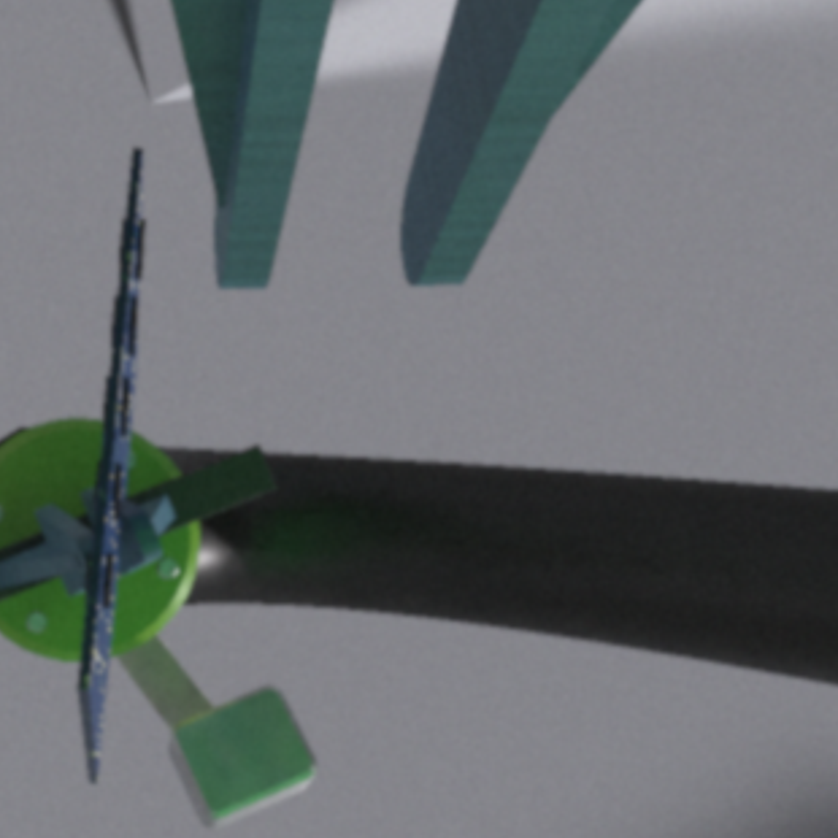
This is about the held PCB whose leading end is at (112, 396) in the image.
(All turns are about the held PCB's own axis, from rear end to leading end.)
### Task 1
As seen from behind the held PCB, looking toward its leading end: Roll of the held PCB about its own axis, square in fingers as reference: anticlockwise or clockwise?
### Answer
anticlockwise
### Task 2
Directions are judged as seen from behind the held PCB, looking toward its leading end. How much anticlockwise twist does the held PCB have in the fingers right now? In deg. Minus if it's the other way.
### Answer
28
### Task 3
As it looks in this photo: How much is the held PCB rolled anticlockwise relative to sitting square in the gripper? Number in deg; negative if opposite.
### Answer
-28
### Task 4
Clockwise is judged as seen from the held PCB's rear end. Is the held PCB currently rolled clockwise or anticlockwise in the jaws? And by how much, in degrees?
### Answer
28° anticlockwise
